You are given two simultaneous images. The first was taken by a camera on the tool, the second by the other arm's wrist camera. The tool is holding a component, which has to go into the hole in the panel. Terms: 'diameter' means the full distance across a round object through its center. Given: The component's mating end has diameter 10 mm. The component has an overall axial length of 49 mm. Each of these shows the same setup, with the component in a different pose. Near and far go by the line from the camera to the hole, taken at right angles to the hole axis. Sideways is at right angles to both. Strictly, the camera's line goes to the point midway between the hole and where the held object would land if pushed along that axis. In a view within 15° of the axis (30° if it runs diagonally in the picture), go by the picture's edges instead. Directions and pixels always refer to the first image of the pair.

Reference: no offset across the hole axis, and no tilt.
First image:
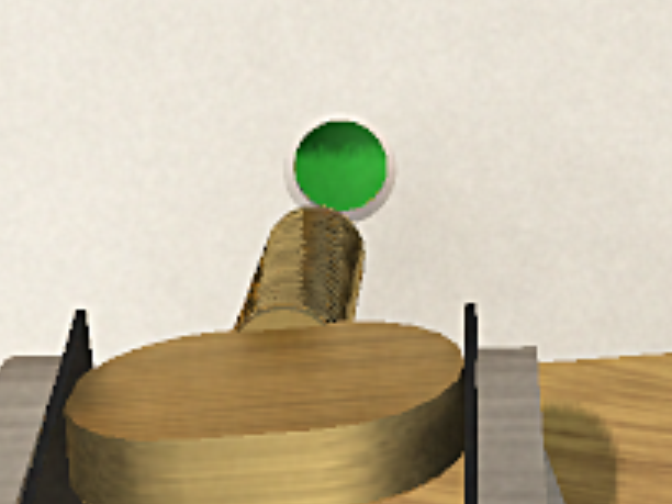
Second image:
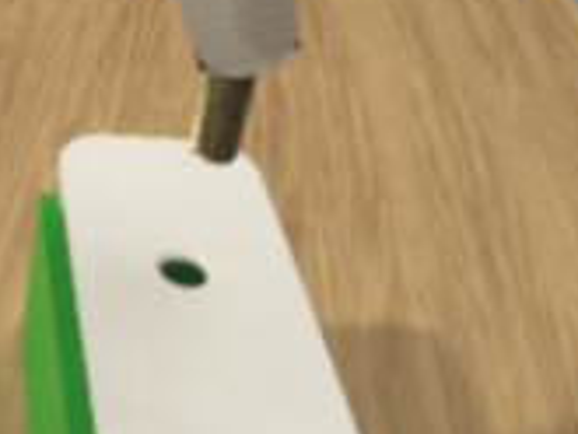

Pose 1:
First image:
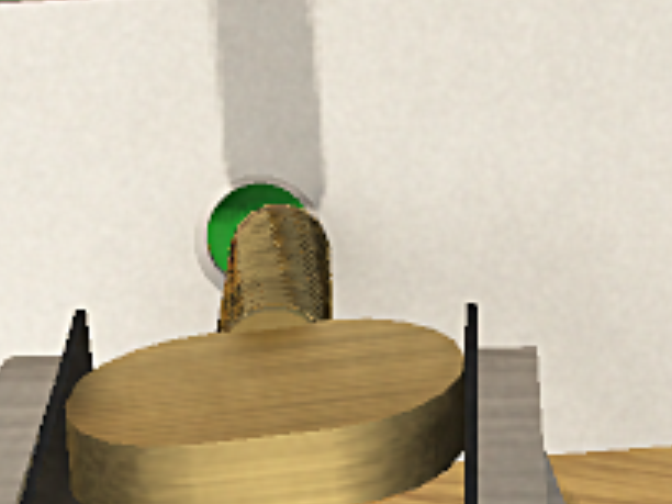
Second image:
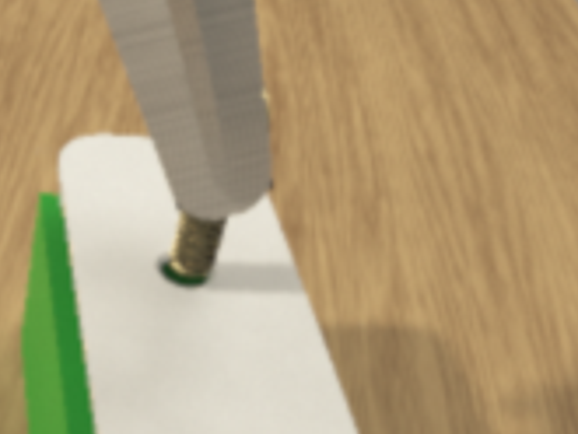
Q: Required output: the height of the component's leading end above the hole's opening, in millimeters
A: 4.6 mm

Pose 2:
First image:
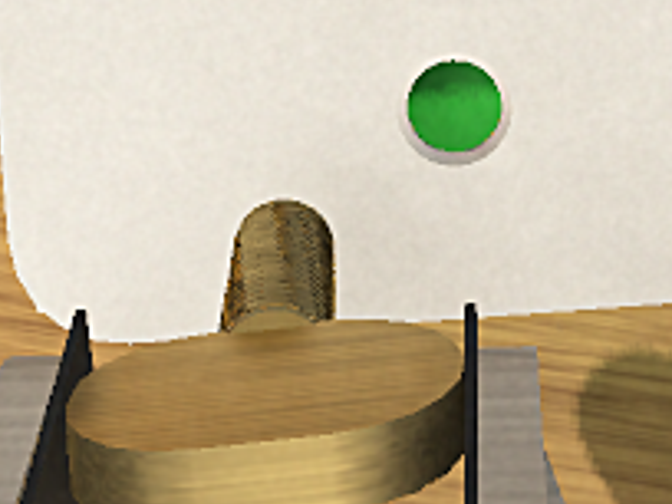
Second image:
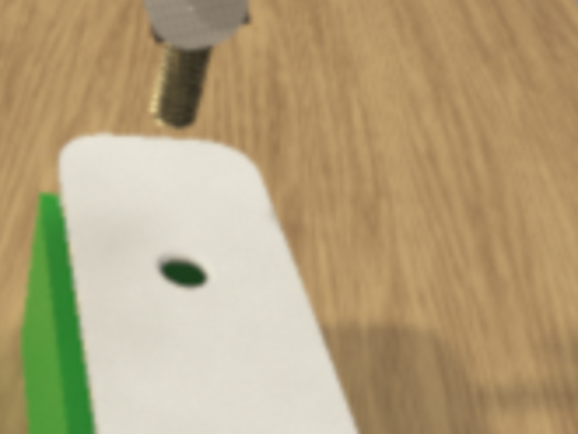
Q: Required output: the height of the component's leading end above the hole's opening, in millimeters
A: 27.4 mm

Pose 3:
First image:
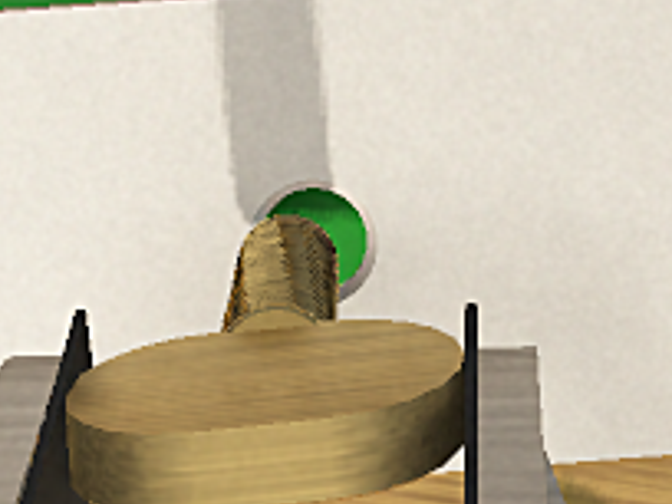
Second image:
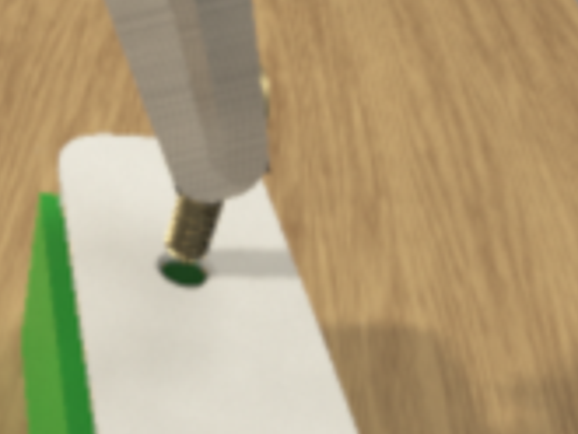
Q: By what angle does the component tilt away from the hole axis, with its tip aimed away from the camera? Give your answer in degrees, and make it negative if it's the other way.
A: +3
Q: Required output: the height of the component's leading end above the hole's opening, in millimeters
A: 4.4 mm
